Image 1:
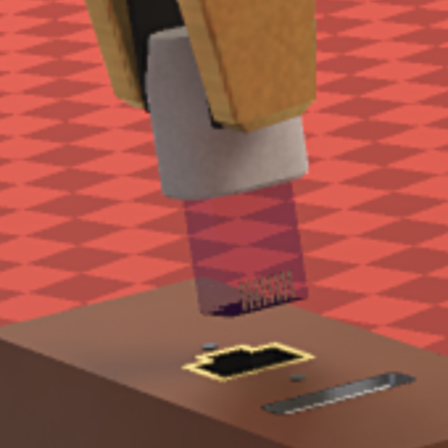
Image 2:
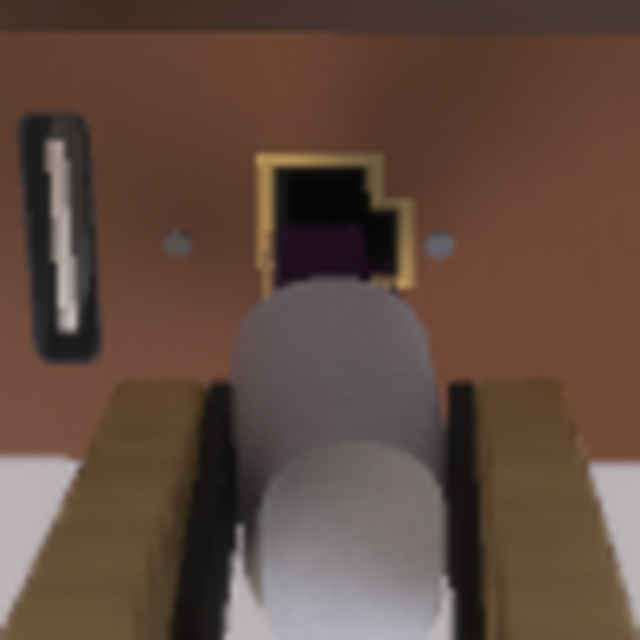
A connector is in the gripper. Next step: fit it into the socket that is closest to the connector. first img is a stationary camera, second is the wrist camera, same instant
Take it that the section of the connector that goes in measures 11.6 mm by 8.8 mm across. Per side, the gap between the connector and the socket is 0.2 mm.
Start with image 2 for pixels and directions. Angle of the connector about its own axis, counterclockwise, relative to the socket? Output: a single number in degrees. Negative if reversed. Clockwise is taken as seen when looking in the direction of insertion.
0.0
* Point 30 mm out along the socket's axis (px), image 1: x=229, y=123
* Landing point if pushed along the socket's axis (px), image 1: x=258, y=360
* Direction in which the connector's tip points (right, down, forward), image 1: [0.16, 0.98, 0.08]
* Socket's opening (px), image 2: x=321, y=243

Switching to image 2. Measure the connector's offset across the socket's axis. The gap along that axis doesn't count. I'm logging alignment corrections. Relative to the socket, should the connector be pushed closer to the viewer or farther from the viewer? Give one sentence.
It should be pushed closer to the viewer.

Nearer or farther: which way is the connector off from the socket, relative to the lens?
Farther
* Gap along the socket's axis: 7 mm
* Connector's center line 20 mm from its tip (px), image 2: x=334, y=438
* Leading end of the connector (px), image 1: x=254, y=306
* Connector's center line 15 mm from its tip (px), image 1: x=236, y=185
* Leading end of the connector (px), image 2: x=314, y=301
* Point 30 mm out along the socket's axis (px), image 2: x=295, y=446
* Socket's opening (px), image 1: x=249, y=362
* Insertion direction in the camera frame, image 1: [0.10, 0.98, 0.18]

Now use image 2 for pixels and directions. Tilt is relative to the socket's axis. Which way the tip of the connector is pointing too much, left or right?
It points too much to the left.

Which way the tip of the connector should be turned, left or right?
It should be turned to the right.
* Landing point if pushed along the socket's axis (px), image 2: x=319, y=259

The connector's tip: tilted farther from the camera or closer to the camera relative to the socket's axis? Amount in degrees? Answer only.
1.1° farther
